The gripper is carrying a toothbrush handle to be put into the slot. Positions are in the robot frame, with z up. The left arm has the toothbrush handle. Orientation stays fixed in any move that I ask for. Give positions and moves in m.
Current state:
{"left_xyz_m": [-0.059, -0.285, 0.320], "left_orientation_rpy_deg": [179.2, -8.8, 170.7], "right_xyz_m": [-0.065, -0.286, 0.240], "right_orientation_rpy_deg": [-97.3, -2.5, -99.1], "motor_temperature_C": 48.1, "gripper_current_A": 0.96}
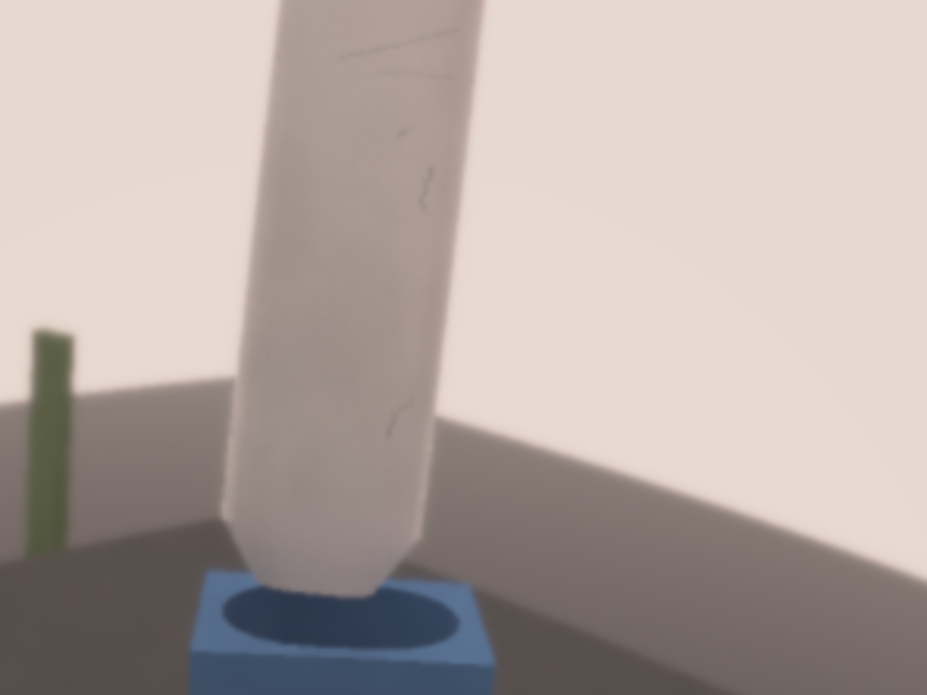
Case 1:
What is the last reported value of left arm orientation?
[179.2, -8.8, 170.7]
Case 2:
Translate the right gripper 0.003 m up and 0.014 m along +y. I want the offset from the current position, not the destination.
[0.000, 0.014, 0.003]
